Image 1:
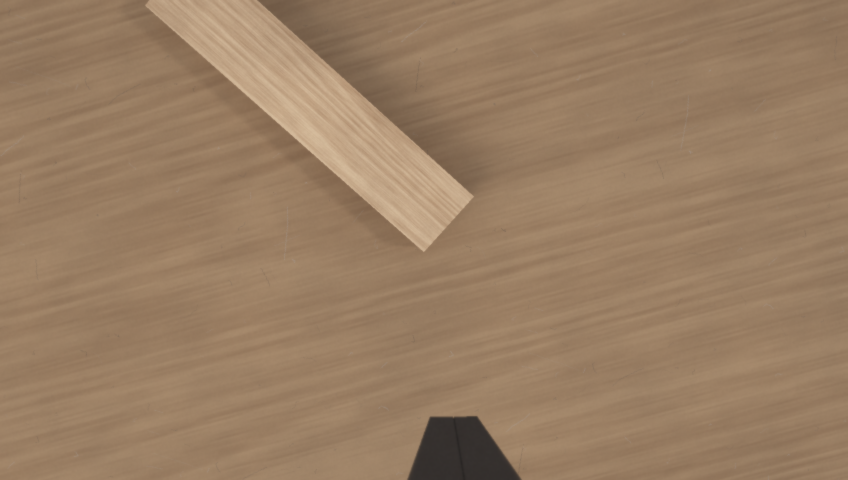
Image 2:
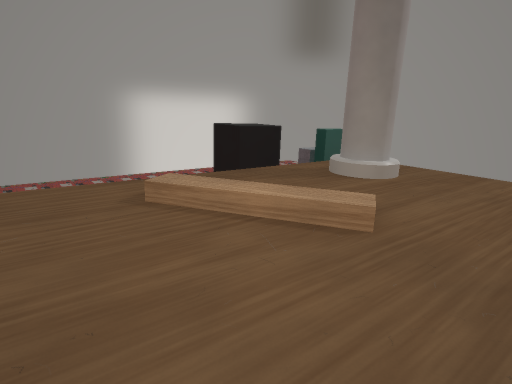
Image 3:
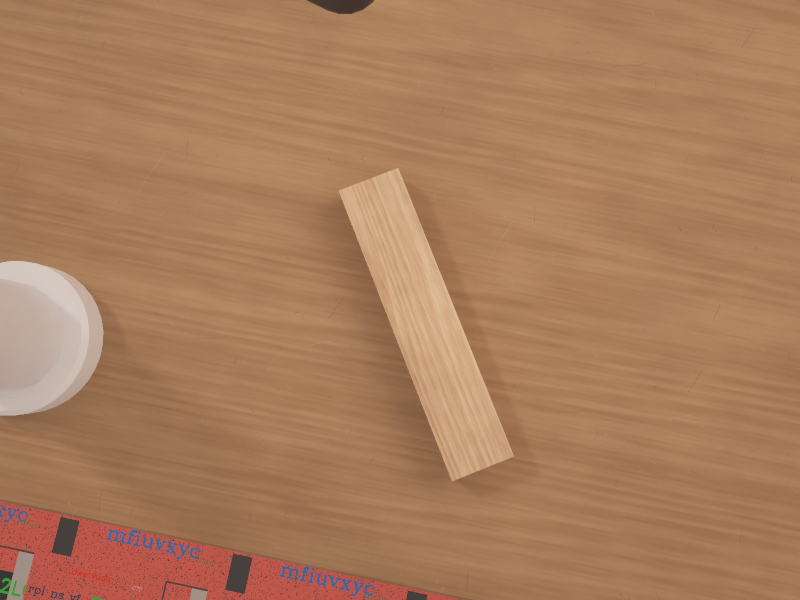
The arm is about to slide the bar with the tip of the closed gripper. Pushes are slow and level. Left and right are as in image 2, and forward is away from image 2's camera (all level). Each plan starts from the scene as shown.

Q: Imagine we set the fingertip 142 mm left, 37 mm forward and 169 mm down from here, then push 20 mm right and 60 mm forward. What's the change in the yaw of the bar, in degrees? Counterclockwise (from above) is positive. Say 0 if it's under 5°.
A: -30

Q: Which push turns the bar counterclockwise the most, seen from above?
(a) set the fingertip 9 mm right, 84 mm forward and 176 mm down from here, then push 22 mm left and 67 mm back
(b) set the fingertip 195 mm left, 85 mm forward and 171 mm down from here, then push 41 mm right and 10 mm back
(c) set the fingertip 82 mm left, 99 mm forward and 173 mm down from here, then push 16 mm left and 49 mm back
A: (c)

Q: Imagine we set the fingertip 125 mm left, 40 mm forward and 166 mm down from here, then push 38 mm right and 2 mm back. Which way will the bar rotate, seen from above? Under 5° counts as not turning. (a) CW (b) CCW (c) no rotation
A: c

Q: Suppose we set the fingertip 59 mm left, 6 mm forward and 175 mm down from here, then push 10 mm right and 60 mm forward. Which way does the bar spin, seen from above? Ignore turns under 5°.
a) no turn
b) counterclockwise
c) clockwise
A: b

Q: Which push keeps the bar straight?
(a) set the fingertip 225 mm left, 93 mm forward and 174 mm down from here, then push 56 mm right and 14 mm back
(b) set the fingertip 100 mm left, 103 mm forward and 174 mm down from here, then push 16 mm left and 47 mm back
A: (a)

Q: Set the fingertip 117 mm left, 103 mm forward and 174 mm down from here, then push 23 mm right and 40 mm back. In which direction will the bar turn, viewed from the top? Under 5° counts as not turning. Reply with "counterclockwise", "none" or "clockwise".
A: counterclockwise

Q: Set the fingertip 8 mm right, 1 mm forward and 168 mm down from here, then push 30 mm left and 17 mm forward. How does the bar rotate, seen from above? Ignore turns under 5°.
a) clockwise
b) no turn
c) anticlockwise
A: b

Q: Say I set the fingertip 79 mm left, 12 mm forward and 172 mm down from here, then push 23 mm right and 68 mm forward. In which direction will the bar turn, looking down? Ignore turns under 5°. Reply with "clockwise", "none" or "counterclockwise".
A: counterclockwise

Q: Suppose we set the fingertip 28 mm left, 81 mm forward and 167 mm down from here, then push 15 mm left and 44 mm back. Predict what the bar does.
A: It slides, and turns clockwise by about 20° (seen from above).

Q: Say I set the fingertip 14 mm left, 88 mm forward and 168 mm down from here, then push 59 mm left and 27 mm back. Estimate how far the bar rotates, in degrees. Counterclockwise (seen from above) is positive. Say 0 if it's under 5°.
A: -12
